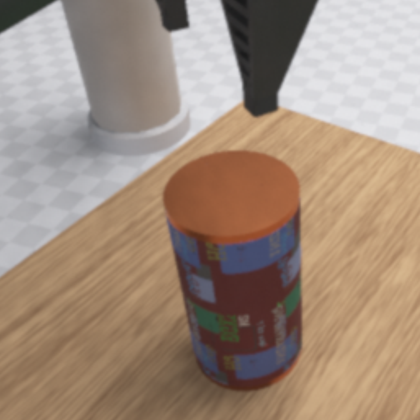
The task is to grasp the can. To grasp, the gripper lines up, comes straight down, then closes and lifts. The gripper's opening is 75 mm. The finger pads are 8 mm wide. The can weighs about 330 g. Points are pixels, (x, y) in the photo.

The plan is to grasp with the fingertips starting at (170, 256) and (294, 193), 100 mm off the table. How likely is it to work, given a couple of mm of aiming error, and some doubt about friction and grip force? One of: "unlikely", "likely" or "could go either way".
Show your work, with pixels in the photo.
Way in: clear.
The fingers overlap it by 22 mm from their tips.
Width at the pads: 65 mm
Once gripped, the pads press on it head-on.
Weight: about 330 g
Center of mass: (241, 275), 1 mm horizontally from the middle of where it's gripped
The pads can hold that.
Answer: likely
